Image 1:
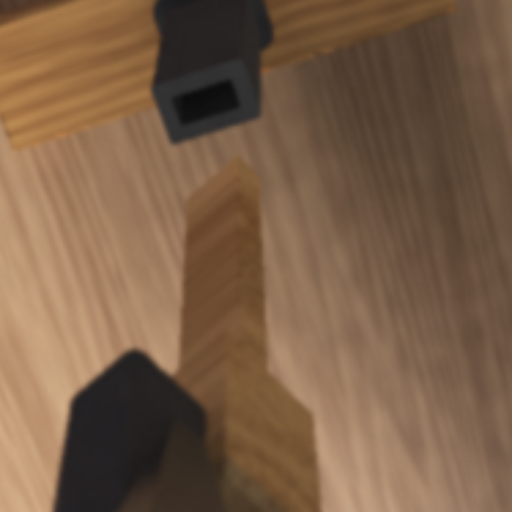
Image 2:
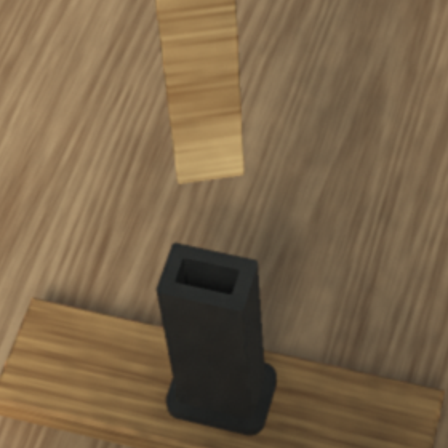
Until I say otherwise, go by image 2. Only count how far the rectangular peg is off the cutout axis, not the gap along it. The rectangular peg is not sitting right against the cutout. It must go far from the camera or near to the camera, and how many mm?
Far from the camera, by 2.4 mm.
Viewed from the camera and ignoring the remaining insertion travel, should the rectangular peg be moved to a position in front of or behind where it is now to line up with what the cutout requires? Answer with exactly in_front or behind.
behind
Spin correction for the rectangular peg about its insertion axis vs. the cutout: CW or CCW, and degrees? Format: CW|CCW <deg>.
CW 24.1
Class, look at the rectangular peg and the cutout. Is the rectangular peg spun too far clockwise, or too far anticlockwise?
anticlockwise
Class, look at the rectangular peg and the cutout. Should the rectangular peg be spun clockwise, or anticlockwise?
clockwise
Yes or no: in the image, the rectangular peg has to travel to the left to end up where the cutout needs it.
Yes
